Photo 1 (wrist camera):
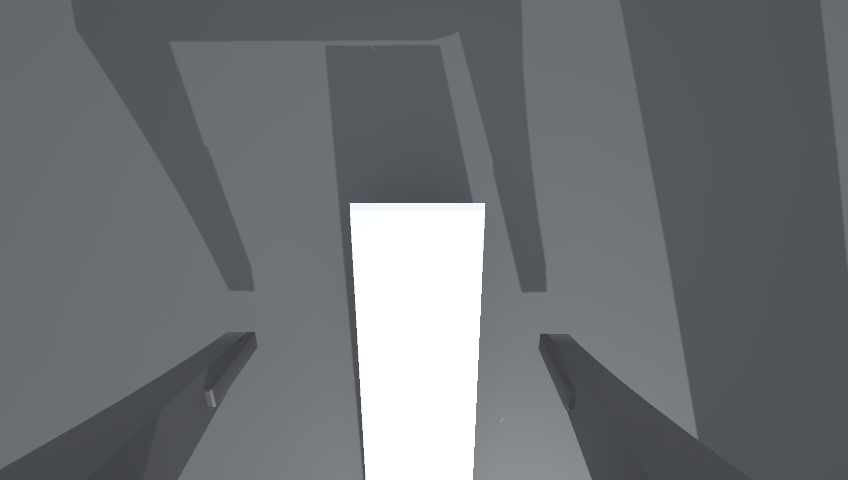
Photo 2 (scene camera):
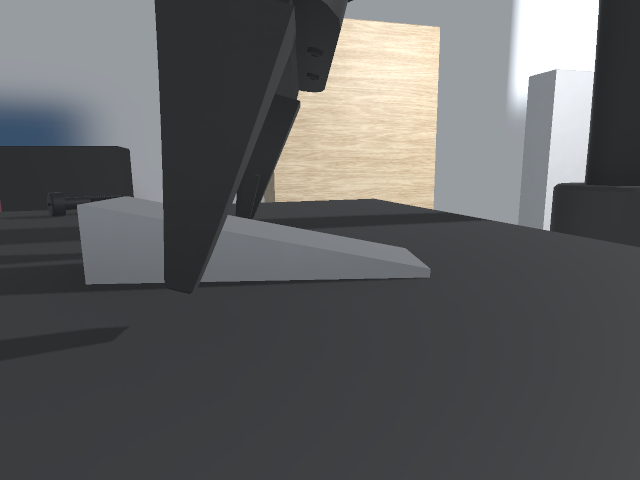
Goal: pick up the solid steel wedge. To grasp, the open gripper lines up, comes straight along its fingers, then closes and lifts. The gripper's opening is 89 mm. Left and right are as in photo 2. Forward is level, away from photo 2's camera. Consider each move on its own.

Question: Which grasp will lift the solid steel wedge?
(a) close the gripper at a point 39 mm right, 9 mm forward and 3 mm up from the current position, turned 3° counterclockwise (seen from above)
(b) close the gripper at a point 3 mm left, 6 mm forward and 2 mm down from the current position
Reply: (b)
